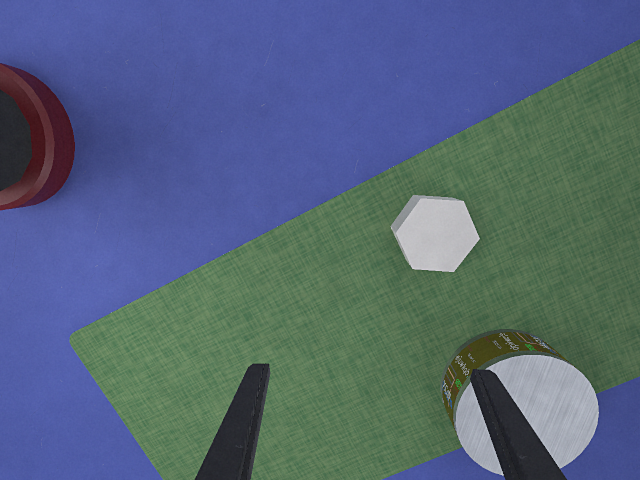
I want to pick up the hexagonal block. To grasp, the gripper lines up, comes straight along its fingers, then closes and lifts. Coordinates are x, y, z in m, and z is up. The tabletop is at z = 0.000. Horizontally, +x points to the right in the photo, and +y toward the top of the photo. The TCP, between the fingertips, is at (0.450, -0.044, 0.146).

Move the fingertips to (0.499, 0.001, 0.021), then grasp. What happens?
The fingers miss it, and close on air.

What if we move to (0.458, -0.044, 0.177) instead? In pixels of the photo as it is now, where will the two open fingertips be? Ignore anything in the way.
(286, 449) and (568, 459)

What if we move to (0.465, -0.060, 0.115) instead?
(326, 364) and (481, 368)
